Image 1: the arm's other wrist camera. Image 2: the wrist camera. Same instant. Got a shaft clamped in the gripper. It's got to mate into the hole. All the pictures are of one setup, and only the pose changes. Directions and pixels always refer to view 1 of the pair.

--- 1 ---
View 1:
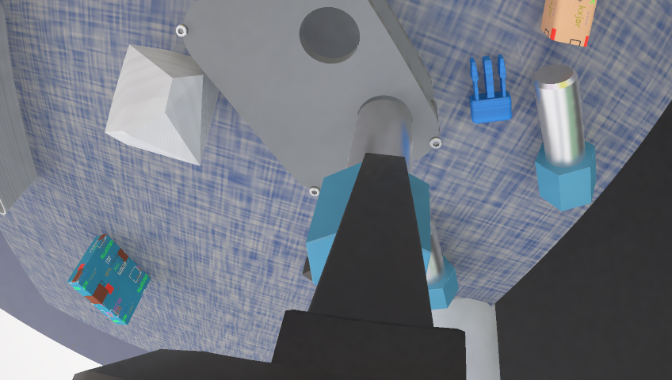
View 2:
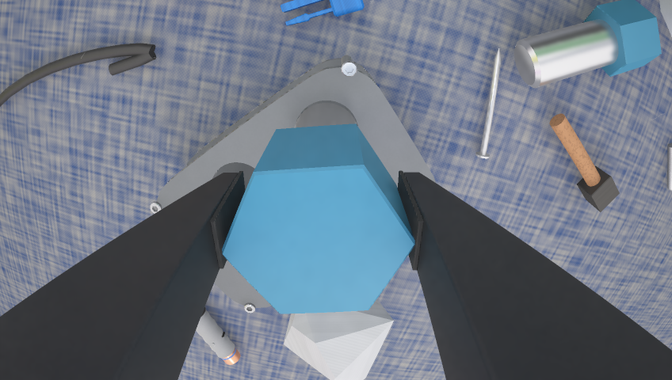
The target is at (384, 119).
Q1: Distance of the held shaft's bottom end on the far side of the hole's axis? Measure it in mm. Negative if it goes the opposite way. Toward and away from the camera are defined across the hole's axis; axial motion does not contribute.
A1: 0
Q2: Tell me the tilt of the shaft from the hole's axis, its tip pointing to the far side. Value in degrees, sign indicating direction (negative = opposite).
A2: 0
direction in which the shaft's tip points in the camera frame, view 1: [0.16, -0.66, 0.73]

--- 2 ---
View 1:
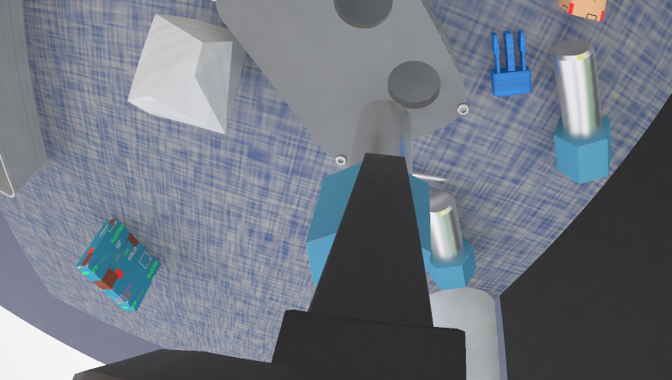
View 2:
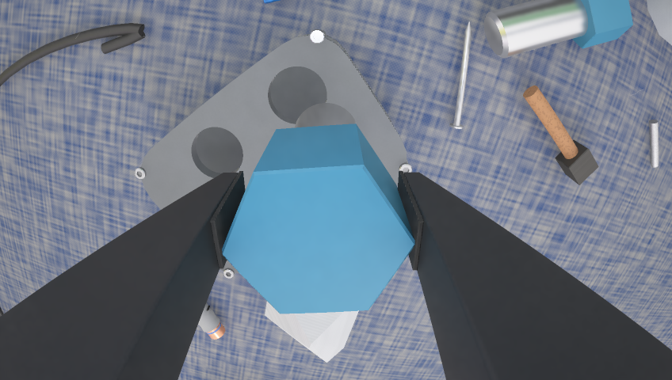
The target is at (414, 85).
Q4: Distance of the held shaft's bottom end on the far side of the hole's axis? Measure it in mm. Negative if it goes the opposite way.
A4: 11
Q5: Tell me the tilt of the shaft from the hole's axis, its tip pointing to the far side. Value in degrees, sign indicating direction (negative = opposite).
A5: 0
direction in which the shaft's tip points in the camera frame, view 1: [0.16, -0.66, 0.73]

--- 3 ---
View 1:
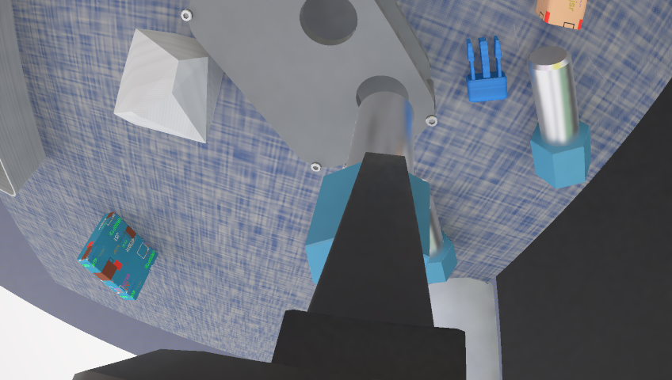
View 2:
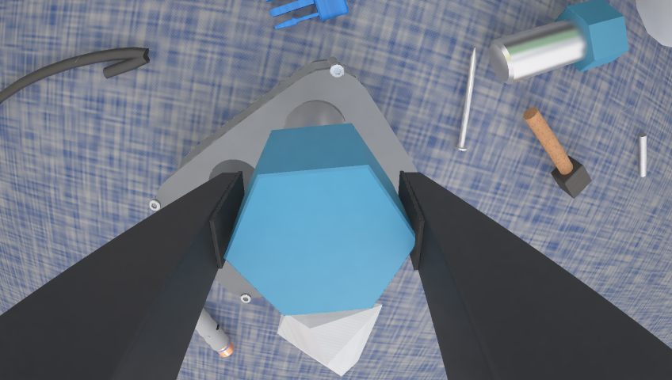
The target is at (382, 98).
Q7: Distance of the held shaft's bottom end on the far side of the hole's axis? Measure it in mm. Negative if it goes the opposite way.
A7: -1
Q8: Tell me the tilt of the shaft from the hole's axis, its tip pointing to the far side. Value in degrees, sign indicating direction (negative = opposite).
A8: 0
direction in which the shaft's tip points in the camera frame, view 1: [0.16, -0.71, 0.69]

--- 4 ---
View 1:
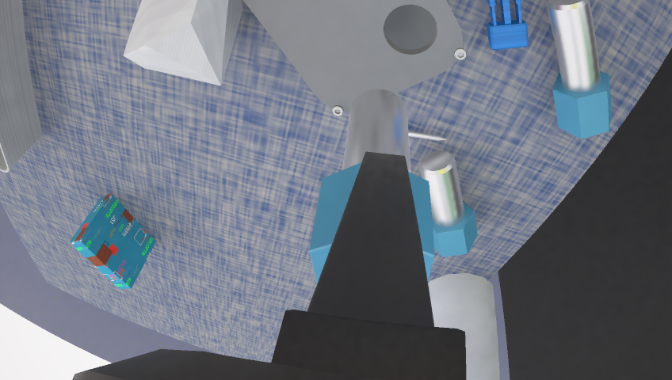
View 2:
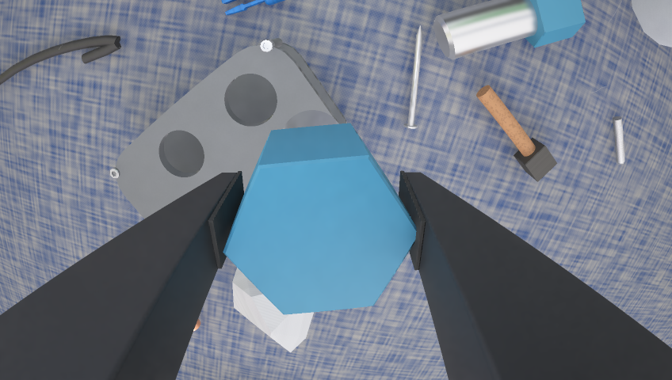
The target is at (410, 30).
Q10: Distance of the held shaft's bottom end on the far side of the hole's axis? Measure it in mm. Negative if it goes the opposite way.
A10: 28
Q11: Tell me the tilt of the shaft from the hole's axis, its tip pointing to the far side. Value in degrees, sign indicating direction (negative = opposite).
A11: -4
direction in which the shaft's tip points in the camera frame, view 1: [0.10, -0.72, 0.68]

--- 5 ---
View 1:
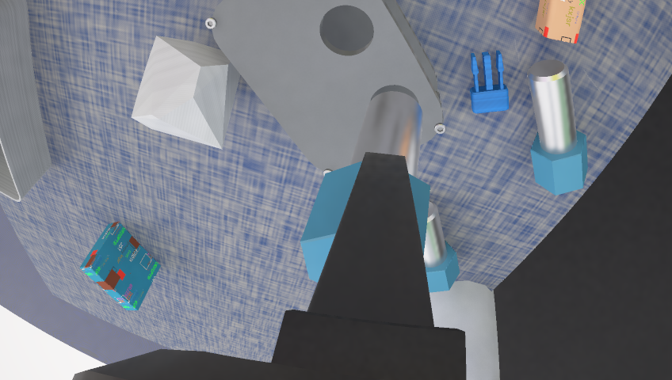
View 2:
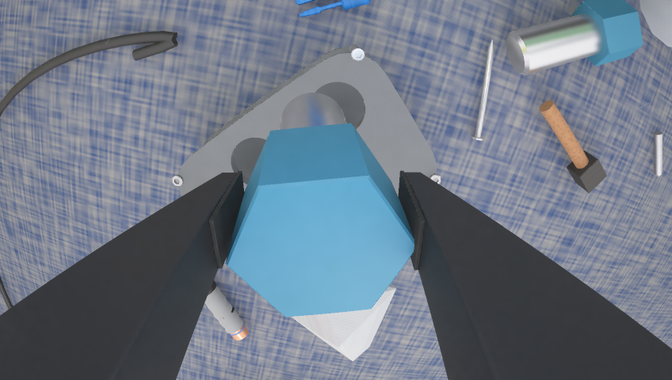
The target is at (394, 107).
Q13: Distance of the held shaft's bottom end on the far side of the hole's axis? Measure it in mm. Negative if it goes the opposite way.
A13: -9
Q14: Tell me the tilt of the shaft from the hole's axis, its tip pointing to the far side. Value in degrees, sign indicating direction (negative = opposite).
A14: -4
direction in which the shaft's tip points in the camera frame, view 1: [0.23, -0.70, 0.67]
